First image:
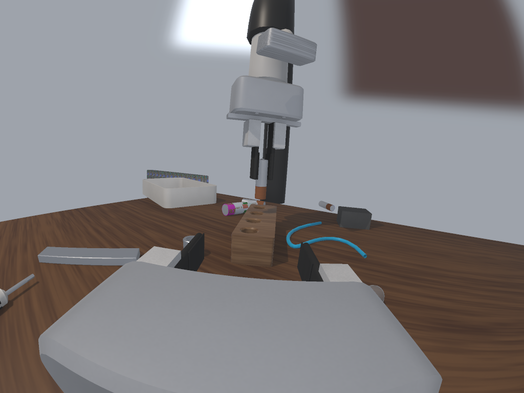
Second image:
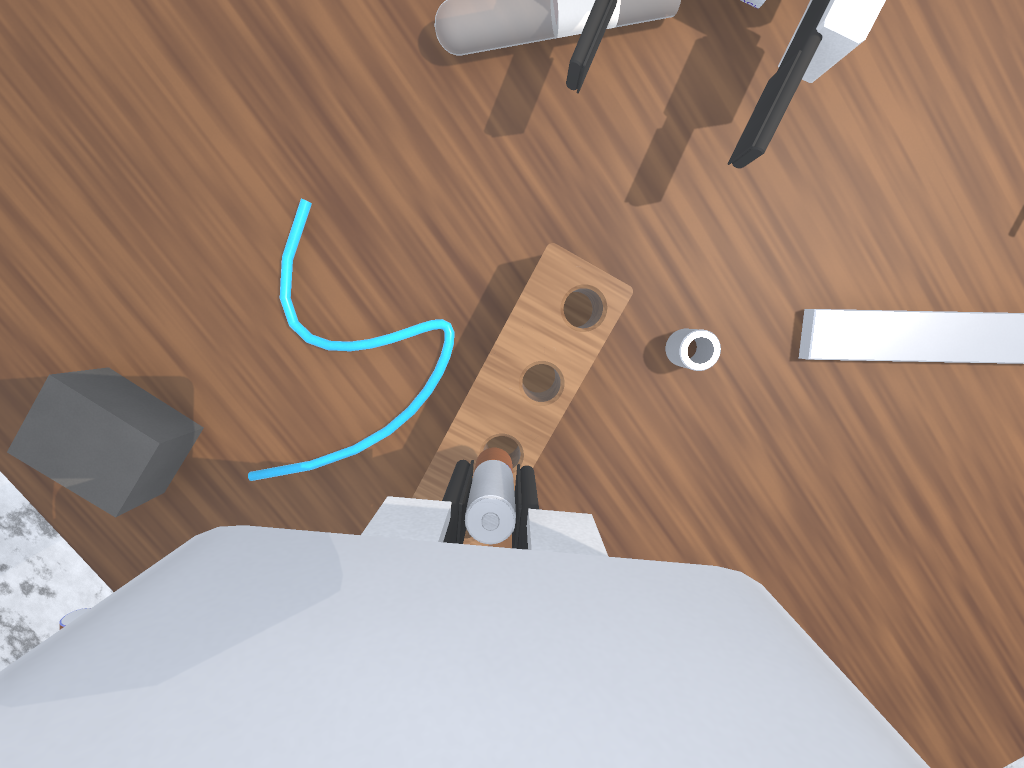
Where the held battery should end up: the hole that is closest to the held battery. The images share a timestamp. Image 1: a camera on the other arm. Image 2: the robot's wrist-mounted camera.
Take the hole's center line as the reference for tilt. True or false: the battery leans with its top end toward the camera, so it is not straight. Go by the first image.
True

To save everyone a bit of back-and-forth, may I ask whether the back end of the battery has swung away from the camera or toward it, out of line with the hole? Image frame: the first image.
Toward

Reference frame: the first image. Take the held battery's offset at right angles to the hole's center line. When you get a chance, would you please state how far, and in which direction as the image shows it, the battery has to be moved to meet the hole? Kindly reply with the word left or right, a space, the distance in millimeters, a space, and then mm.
left 3.3 mm

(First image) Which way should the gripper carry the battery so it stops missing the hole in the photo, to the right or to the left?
It should carry it to the left.

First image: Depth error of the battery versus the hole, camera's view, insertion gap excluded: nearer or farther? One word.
nearer
